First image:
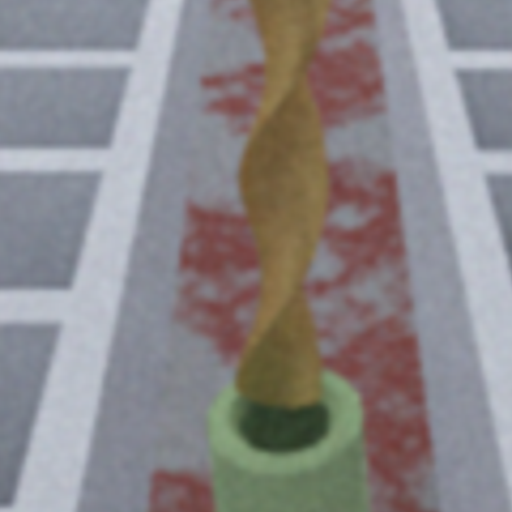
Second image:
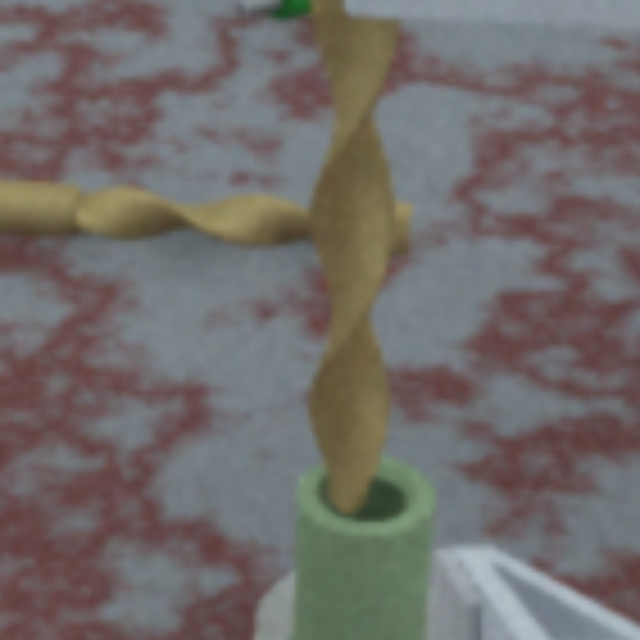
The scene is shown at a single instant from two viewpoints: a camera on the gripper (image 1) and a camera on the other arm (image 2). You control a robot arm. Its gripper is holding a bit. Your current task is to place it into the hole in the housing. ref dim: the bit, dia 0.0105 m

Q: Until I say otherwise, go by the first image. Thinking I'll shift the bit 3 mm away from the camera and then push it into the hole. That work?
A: No. That move goes the wrong way. Tilt the bit's top 6° left, pivoting on its leading end. Shift the bit 3 mm toward the camera. Then push it straight in.
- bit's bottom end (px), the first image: (278, 392)
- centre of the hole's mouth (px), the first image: (284, 412)
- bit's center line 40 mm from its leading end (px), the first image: (285, 76)
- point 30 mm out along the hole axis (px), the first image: (263, 177)
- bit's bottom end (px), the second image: (346, 492)
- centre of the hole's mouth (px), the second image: (366, 492)
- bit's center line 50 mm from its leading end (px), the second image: (354, 128)
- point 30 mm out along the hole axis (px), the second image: (377, 294)
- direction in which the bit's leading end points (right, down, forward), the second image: [0.04, 0.87, 0.49]
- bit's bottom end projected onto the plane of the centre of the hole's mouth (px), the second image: (346, 496)
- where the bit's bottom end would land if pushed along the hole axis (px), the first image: (278, 397)
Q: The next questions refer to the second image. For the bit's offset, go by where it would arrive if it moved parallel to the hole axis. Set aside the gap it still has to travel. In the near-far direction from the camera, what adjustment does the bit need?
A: Move it farther from the camera.
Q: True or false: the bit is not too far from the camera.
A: True
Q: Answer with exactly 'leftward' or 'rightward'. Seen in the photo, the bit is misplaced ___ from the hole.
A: leftward
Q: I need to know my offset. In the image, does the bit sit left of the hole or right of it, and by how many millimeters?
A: Left of it, 3 mm
